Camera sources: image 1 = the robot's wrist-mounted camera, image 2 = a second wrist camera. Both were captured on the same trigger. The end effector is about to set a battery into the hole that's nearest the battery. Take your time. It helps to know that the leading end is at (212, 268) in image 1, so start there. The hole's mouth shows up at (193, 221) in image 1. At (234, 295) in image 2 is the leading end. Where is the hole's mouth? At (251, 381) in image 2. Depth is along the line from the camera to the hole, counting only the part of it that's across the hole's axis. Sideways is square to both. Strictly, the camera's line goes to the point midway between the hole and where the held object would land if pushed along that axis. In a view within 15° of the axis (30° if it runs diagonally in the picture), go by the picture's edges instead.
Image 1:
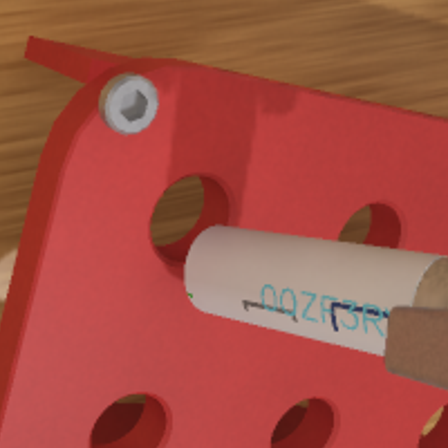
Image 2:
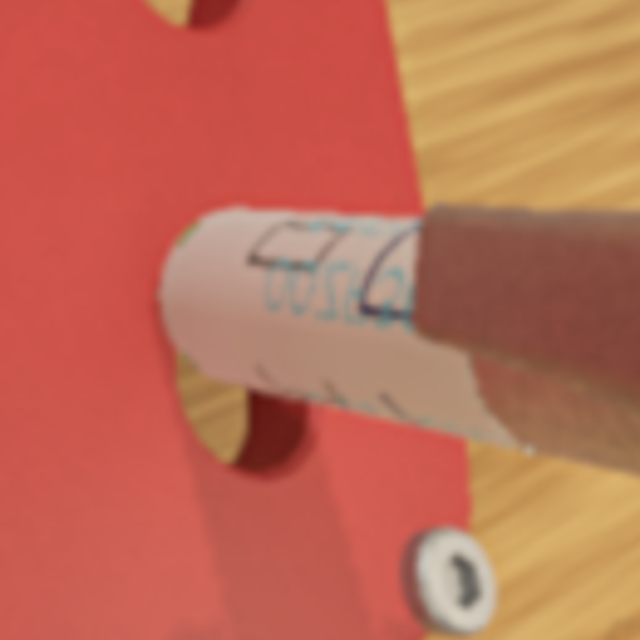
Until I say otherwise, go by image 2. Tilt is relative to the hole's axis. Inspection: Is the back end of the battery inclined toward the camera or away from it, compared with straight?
The back end is inclined 15° toward the camera.

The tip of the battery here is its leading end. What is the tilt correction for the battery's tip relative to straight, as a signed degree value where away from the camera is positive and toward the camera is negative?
-15°

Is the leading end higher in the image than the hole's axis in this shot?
yes

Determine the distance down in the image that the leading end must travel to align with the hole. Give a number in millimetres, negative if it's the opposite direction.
+5

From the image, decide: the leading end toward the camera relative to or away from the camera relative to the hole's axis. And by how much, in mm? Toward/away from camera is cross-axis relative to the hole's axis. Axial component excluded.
toward, 2 mm

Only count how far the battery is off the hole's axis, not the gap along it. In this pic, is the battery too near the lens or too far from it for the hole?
Too near

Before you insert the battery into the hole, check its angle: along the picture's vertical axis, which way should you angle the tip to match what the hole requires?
Down
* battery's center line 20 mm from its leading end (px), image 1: (365, 297)
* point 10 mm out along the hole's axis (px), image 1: (242, 251)
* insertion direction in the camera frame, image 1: [-0.36, -0.31, 0.88]
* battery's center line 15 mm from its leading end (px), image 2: (389, 317)
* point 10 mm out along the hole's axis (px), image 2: (375, 359)
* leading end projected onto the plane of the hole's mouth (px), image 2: (206, 302)
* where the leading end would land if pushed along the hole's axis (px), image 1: (201, 260)

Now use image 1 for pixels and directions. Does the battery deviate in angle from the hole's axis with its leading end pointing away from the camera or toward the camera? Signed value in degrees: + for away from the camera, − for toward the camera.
-6

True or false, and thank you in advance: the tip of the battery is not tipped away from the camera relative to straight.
True

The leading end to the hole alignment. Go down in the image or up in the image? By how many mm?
up, 4 mm

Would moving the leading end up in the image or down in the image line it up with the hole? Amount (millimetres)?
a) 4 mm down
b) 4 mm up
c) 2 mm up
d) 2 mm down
b
